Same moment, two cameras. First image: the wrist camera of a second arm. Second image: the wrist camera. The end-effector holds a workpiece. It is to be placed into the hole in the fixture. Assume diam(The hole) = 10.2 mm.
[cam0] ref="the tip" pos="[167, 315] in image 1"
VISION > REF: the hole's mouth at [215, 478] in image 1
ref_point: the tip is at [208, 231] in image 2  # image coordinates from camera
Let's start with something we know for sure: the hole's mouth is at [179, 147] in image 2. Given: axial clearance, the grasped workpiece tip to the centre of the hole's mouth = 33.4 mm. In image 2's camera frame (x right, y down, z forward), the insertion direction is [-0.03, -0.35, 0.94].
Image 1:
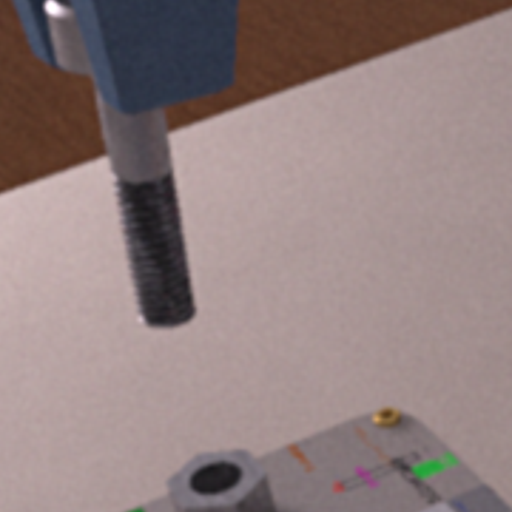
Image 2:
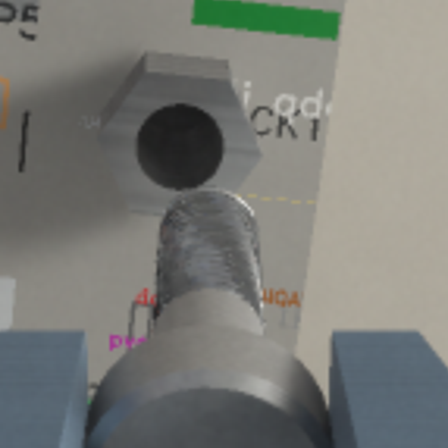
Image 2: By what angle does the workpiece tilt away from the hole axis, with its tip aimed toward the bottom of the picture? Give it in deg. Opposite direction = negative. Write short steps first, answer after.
Tip at [208, 231]
30 mm back along its center line: [208, 360]
If it were straight, that would be at [219, 330]
The difference has a component of 31.0 px toward the bottom of the picture
At about 11.29 px/mm, that's 31.0 / 11.29 = 2.7 mm
Its back end leans asin(2.7 / 30) = 5° that way, so its tip points toward the top of the picture
So: -5
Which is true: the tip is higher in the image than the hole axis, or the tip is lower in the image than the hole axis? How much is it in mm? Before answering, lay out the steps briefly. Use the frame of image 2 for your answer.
Tip at [208, 231], hole at [179, 147]
Gap along the axis ≈ 33.4 mm
Pushed straight in, it lands at [199, 152]
Its miss has a component of 4.9 px toward the bottom of the picture
Scale that way ≈ 8.48 px/mm
Offset = 4.9 / 8.48 = 0.6 mm
So: 0.6 mm lower
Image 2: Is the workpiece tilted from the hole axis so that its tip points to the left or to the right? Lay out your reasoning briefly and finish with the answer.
Tip at [208, 231]
30 mm back along its center line: [208, 360]
If it were straight, that would be at [219, 330]
The difference has a component of 11.1 px to the left
At about 11.96 px/mm, that's 11.1 / 11.96 = 0.9 mm
Its back end leans asin(0.9 / 30) = 2° that way, so its tip points to the right
So: Right
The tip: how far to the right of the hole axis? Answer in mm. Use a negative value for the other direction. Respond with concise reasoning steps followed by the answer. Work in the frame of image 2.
Tip at [208, 231], hole at [179, 147]
Gap along the axis ≈ 33.4 mm
Pushed straight in, it lands at [199, 152]
Its miss has a component of 19.6 px to the right
Scale that way ≈ 8.64 px/mm
Offset = 19.6 / 8.64 = 2.3 mm
So: 2.3
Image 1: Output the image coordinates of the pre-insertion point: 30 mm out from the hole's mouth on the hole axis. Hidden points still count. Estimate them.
[175, 339]
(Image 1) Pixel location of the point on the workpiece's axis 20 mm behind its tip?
[148, 204]
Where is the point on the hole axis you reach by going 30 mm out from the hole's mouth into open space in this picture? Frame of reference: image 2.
[184, 216]
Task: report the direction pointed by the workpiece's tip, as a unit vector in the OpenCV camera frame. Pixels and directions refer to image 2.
[0.00, -0.43, 0.90]
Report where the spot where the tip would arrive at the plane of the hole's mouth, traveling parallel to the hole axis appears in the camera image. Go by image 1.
[212, 471]
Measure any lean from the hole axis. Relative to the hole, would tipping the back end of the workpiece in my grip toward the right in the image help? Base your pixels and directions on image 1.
No
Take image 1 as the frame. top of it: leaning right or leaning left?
right
